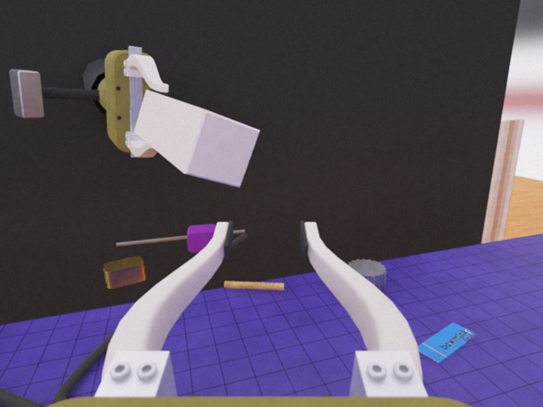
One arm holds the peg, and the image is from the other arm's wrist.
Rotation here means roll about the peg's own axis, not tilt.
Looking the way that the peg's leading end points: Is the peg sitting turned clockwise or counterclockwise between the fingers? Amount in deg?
counterclockwise, 16°

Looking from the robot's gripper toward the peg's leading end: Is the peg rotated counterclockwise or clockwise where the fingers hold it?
counterclockwise

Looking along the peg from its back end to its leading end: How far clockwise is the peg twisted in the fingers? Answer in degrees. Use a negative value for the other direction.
-16

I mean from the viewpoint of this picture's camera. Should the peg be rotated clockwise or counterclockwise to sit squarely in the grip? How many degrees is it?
counterclockwise, 16°
